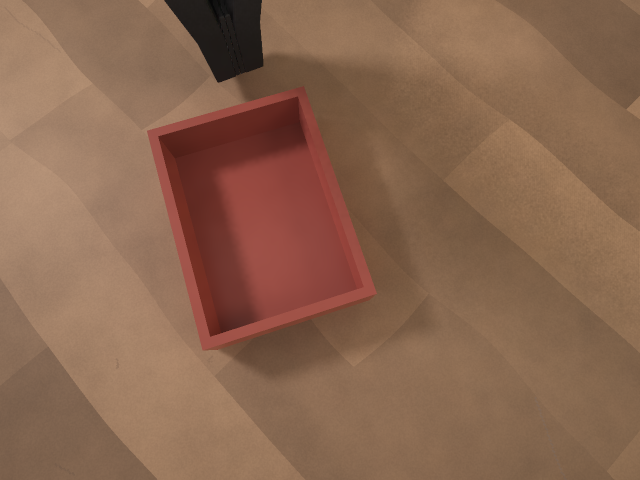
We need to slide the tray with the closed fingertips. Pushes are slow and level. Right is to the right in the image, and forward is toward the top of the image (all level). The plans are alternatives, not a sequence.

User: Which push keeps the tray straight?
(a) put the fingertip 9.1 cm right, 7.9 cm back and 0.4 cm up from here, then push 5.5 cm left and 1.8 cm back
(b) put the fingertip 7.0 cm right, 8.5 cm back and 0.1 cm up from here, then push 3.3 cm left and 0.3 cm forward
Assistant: (b)
